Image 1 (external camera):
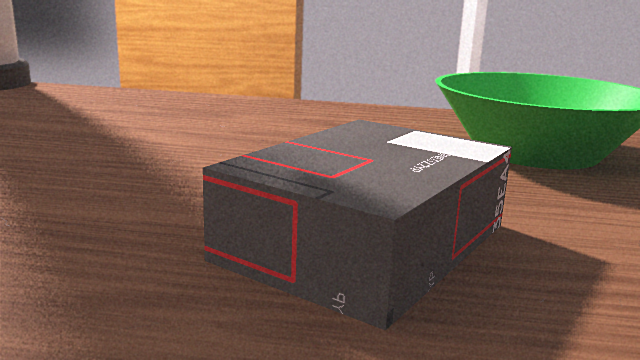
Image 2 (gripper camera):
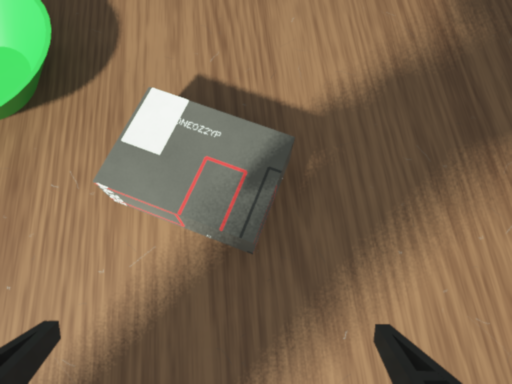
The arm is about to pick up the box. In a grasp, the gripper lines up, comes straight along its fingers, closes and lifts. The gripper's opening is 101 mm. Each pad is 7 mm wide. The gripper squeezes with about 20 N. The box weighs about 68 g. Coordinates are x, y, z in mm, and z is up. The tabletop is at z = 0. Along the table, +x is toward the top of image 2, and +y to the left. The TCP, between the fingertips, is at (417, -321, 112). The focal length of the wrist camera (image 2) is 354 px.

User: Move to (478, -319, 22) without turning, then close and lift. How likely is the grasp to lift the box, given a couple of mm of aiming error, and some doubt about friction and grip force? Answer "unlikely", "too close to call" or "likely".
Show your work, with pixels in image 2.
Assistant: Open fingertips: (148, 222) and (310, 224)
Their height above the table: 22 mm
Way in: clear.
The fingers overlap it by 19 mm from their tips.
They only catch its edge, so the first finger pushes it aside.
Answer: unlikely
